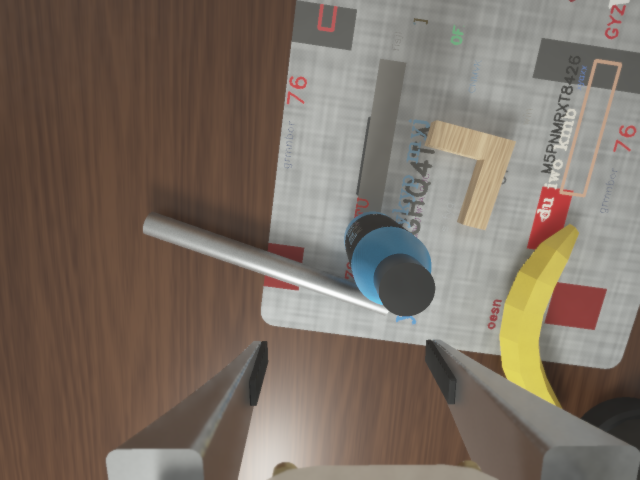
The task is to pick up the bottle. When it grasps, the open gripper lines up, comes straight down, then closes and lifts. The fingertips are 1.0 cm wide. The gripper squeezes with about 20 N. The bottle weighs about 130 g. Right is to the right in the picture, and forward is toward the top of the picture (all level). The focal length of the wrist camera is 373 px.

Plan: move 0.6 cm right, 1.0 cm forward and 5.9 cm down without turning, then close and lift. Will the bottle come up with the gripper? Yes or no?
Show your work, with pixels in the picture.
Open fingertips: [292, 282] and [407, 281]
Their height above the table: 10.5 cm
Way in: a finger hits the bottle at [422, 287].
Answer: No
